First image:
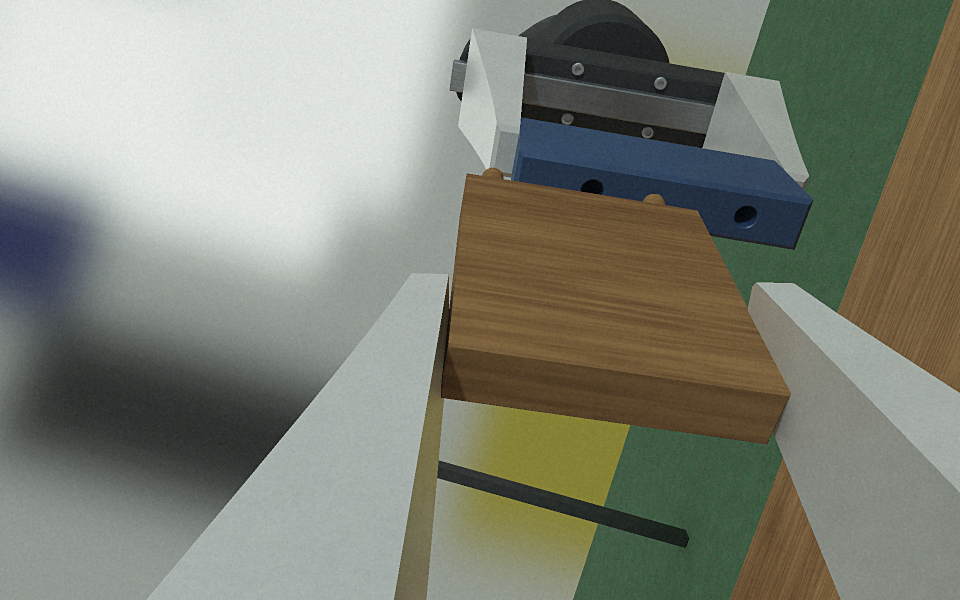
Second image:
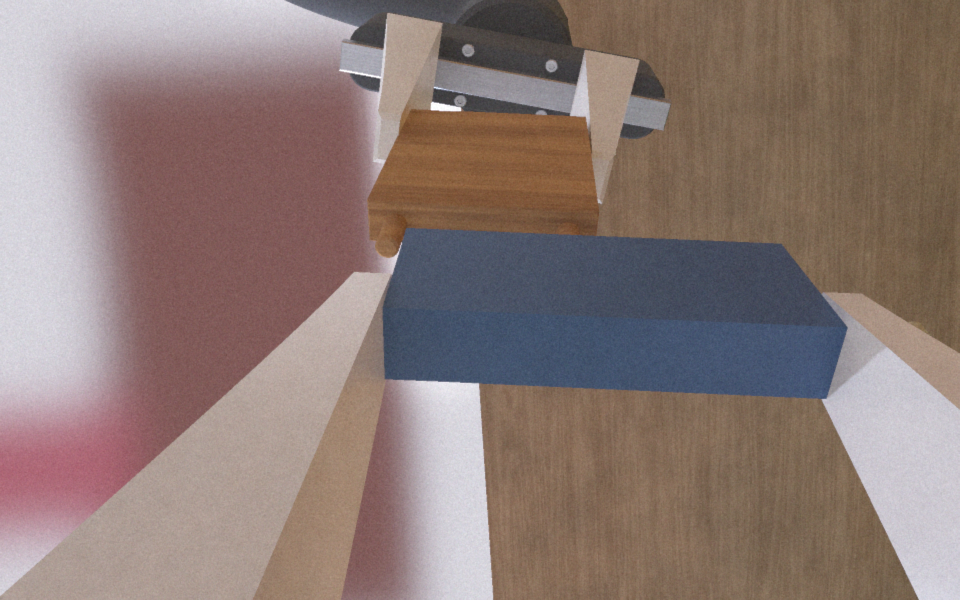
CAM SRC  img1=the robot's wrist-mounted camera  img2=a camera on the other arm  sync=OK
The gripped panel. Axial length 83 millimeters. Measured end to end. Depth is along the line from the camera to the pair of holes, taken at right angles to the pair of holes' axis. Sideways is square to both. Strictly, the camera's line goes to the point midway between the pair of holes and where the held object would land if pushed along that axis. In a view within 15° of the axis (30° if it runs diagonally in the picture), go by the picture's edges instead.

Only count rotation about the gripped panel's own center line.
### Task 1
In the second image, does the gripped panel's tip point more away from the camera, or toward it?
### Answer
toward

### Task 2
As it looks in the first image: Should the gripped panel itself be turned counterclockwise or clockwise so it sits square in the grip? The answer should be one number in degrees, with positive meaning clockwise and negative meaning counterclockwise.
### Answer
-8

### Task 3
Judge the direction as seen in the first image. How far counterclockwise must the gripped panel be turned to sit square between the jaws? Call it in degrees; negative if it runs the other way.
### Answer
8

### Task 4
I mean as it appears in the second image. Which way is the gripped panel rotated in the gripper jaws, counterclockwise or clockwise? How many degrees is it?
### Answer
counterclockwise, 8°
